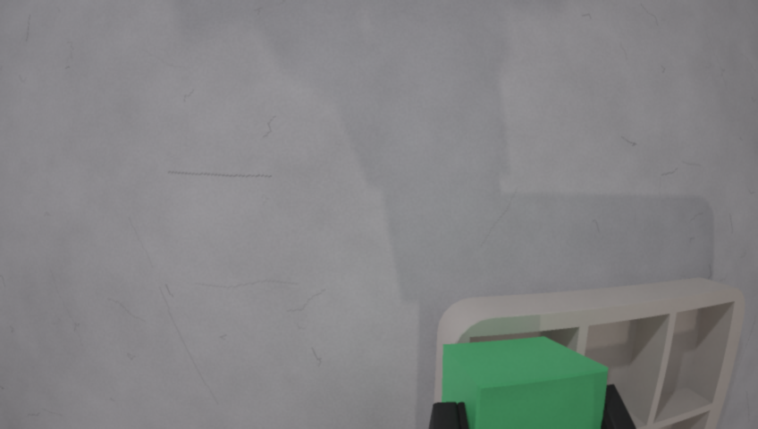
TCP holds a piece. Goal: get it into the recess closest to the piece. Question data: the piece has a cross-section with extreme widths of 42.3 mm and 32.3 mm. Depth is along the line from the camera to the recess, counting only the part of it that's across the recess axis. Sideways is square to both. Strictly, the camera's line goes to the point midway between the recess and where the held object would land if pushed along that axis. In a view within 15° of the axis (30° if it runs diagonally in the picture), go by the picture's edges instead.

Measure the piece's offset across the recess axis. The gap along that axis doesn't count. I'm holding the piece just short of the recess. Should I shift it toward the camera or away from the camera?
I should shift it away from the camera.

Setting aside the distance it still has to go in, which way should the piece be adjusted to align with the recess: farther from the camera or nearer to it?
Farther

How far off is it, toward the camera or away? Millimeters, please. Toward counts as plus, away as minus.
+8.0 mm

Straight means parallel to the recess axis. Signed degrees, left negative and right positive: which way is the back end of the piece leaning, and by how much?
+4°

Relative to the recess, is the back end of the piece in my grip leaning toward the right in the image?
Yes

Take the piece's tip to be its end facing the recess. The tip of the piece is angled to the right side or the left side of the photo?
It is angled to the left side.

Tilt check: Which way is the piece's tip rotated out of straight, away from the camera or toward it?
The tip is rotated 7° away from the camera.

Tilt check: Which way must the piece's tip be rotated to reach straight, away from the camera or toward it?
The tip must be rotated 7° toward the camera.

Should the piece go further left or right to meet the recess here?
right
